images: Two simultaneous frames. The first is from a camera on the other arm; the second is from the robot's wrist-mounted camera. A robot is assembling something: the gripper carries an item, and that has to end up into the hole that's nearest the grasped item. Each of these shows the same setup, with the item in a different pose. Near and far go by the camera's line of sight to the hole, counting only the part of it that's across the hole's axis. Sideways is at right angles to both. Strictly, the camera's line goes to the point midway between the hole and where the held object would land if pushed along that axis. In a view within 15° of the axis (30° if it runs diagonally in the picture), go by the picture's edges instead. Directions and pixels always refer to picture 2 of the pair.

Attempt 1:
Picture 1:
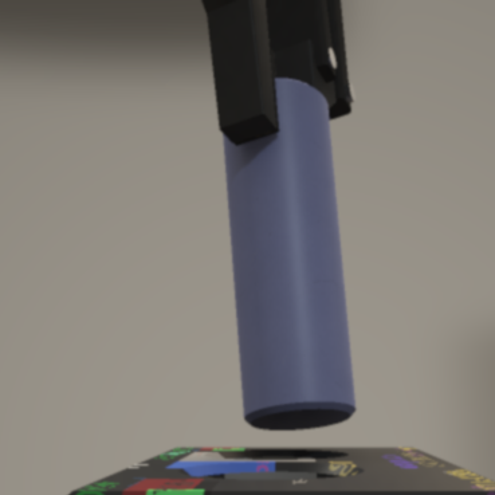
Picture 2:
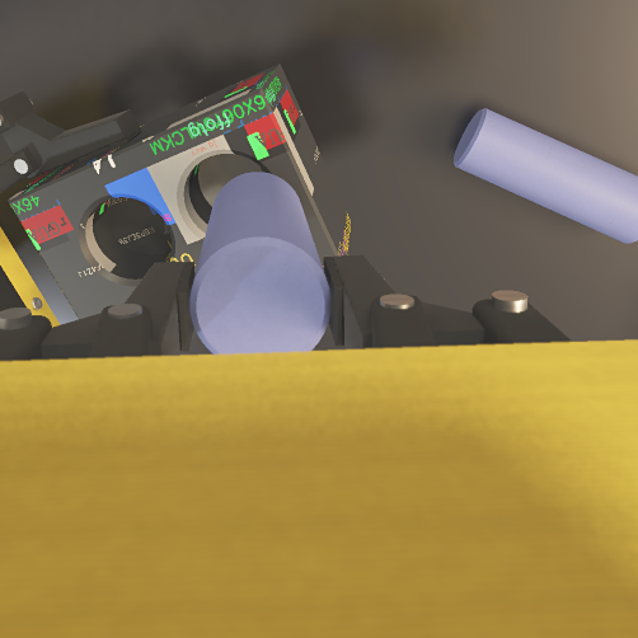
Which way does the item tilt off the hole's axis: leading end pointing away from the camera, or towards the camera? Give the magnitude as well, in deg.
13.2° away
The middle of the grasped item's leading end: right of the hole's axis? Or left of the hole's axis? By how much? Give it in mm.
9 mm right
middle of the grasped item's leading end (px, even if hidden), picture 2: (257, 215)
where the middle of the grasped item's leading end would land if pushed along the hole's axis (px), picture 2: (261, 206)

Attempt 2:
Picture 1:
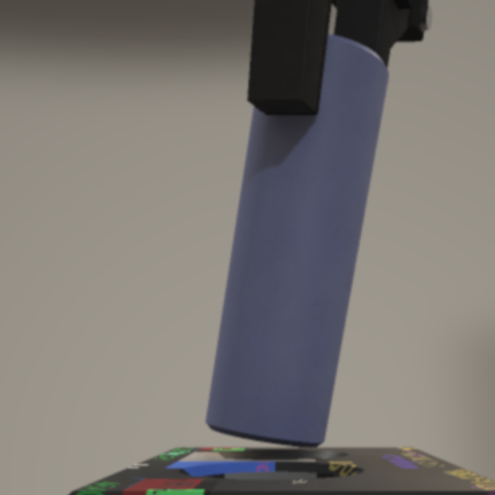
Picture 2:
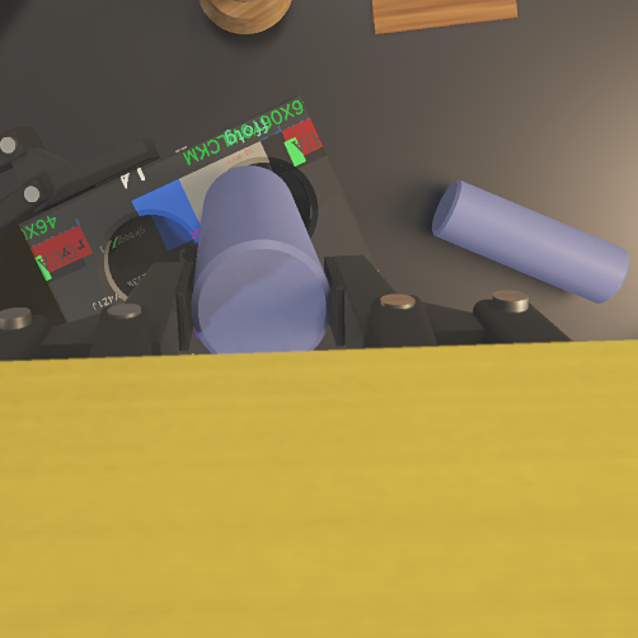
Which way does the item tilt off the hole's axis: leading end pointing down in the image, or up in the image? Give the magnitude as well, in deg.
9.6° up
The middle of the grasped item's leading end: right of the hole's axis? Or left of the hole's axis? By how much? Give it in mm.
4 mm left
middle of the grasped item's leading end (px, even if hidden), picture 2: (248, 209)
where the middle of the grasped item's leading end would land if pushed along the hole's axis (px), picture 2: (248, 208)

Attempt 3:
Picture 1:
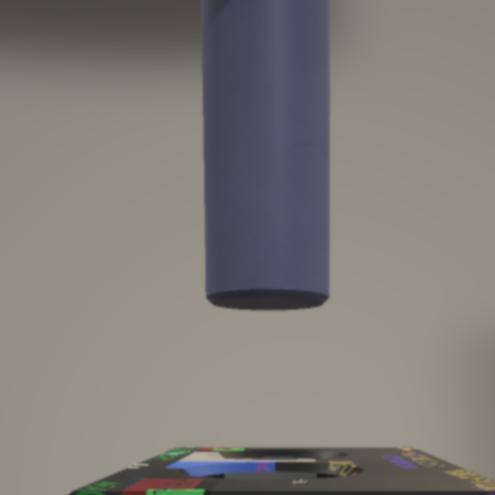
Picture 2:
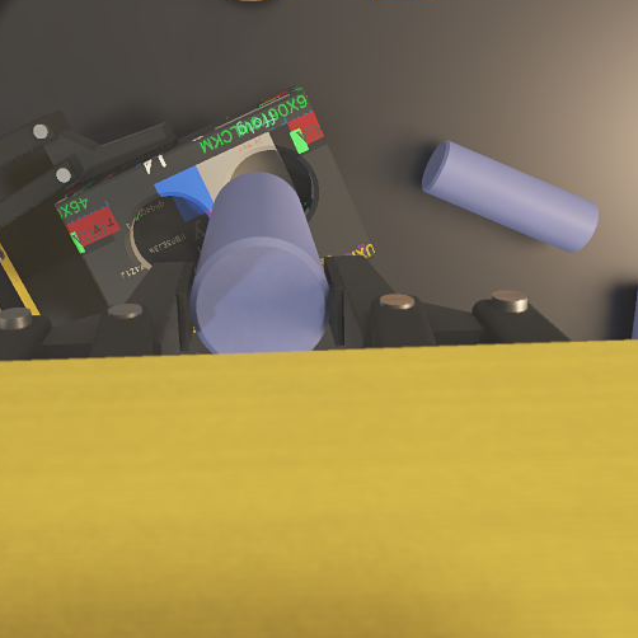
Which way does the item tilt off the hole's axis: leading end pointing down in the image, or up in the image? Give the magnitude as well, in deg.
0.1° down
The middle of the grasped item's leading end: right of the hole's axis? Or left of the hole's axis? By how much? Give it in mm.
4 mm left
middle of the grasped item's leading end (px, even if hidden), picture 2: (257, 215)
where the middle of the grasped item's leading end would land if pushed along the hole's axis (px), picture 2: (256, 194)
